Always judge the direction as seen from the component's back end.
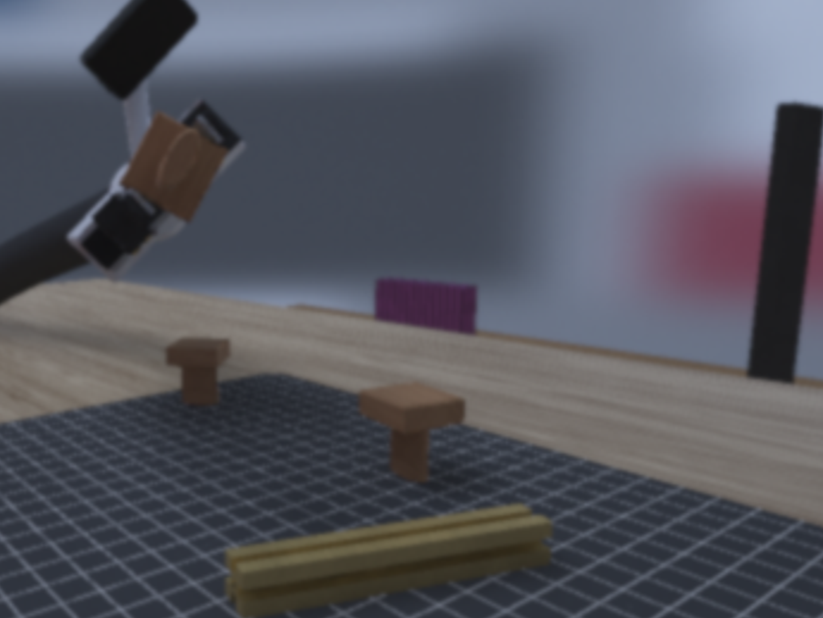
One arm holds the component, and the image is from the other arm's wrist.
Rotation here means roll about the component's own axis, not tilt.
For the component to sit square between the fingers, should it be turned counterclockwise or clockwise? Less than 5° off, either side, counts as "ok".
counterclockwise

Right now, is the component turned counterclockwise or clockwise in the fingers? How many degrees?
clockwise, 16°
